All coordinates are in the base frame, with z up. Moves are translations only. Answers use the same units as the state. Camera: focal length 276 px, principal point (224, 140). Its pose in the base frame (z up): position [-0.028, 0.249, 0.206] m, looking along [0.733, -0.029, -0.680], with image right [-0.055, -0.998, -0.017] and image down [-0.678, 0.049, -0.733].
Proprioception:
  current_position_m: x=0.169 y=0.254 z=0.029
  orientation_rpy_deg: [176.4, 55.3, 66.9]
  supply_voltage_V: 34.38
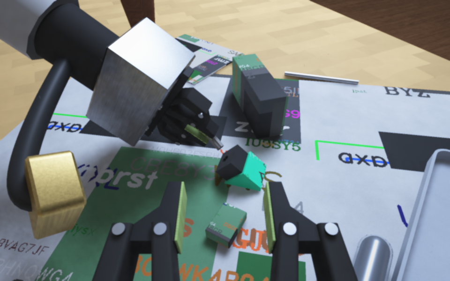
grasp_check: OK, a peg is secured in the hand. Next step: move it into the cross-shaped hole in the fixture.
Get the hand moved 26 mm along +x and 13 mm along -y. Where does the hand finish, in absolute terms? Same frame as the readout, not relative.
x=0.195 y=0.241 z=0.029
